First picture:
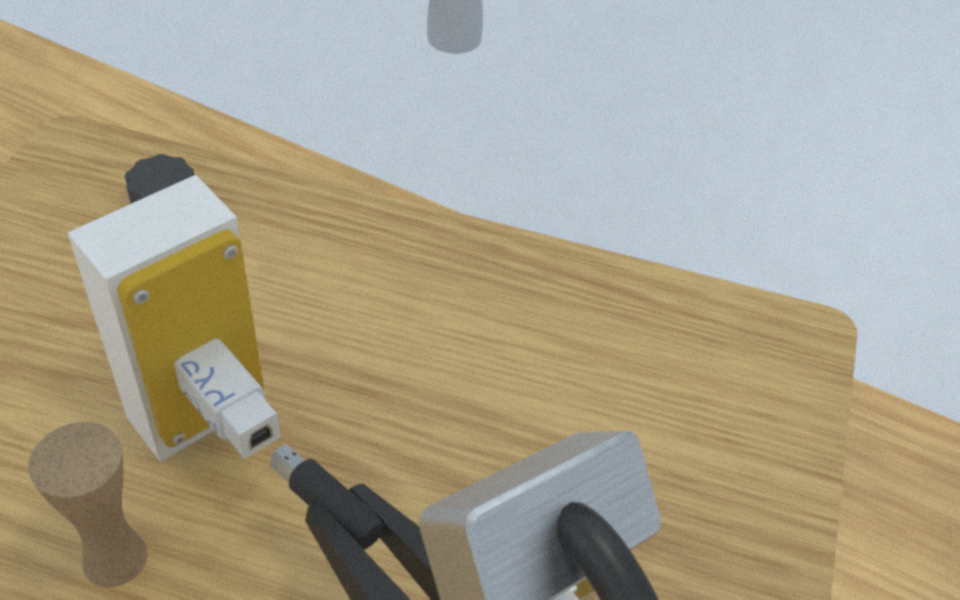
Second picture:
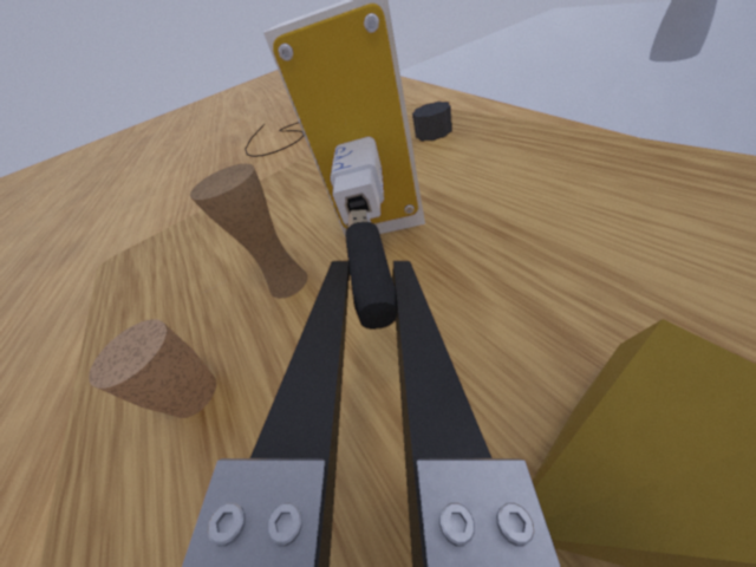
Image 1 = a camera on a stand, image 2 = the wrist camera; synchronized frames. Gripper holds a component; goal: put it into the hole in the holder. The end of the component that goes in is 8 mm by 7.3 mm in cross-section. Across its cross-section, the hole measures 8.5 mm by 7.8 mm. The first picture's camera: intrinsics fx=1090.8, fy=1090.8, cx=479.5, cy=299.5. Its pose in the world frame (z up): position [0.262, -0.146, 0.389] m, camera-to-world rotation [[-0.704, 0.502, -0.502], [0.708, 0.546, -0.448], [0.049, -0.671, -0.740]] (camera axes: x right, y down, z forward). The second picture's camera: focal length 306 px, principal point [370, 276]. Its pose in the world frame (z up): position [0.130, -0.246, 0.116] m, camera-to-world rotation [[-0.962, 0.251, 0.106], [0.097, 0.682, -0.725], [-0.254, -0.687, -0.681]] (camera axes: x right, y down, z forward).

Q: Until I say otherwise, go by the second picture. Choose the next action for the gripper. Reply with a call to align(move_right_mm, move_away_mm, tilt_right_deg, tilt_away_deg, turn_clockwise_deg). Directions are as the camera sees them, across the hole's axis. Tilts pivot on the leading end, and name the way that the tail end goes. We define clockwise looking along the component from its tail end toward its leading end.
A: align(-0.7, 0.7, -7, 3, -15)
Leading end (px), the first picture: [278, 453]
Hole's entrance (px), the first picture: [260, 436]
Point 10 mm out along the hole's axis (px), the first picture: [275, 453]
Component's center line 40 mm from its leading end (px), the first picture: [354, 520]
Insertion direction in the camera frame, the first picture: [-0.64, -0.59, 0.49]
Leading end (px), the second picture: [358, 218]
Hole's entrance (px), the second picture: [357, 204]
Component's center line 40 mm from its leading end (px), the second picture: [373, 291]
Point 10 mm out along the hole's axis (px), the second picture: [356, 218]
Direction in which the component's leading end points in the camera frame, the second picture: [-0.13, -0.67, 0.73]
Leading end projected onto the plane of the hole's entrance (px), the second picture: [359, 203]
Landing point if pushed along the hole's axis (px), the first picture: [262, 434]
